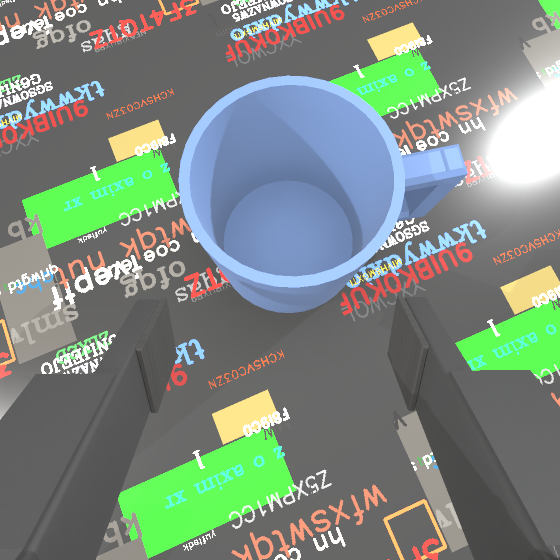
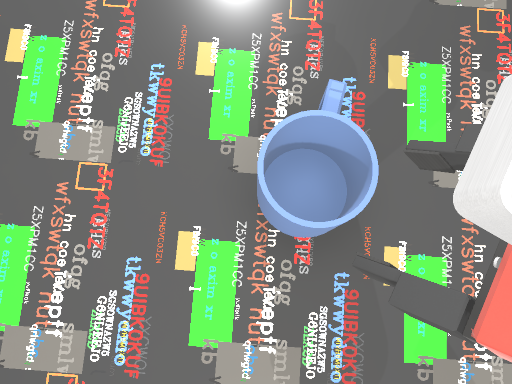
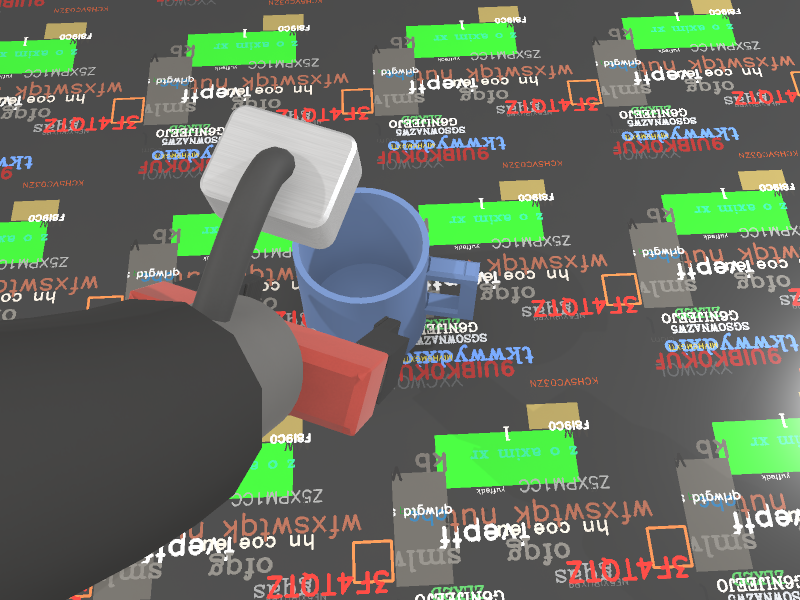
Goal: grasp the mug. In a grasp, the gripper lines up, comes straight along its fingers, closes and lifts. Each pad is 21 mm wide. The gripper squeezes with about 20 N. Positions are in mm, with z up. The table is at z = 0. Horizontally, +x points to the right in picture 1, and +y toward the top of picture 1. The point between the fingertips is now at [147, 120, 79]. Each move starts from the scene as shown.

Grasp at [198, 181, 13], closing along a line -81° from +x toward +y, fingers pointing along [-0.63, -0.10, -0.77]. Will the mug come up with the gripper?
Yes

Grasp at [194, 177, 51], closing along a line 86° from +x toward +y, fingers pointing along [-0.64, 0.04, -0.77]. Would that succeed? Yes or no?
Yes

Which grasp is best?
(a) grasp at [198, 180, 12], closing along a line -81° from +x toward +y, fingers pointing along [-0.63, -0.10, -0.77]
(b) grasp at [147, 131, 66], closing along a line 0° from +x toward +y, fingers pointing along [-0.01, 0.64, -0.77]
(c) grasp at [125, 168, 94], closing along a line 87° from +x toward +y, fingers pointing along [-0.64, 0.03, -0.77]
(a)

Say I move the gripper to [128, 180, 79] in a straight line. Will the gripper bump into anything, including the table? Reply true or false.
true

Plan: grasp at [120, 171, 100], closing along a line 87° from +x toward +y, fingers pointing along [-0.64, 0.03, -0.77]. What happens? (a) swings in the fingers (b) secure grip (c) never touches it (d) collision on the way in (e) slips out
c

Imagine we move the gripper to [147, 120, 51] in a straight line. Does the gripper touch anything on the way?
No
